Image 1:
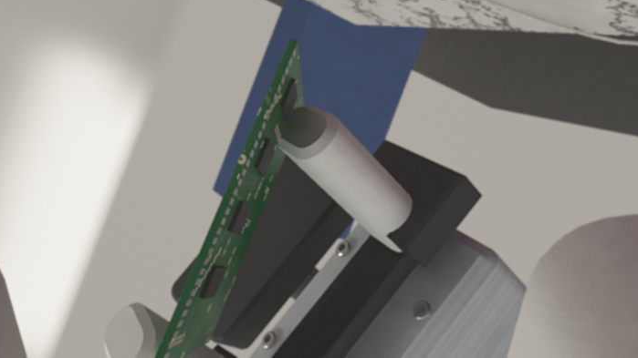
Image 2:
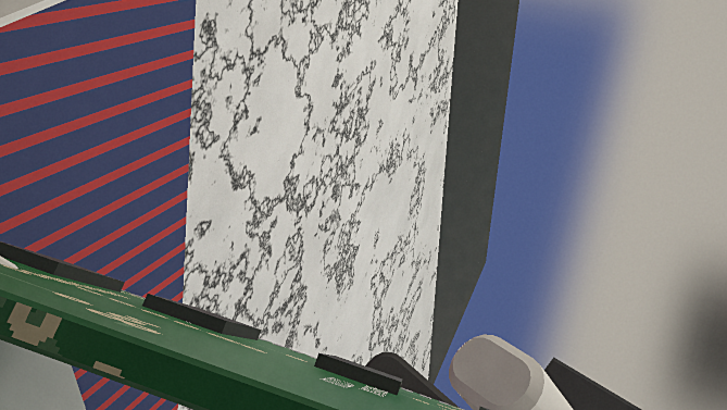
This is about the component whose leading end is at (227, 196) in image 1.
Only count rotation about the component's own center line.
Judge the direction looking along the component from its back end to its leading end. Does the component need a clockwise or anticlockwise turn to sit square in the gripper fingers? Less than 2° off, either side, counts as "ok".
anticlockwise
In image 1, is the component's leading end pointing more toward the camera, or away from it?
toward
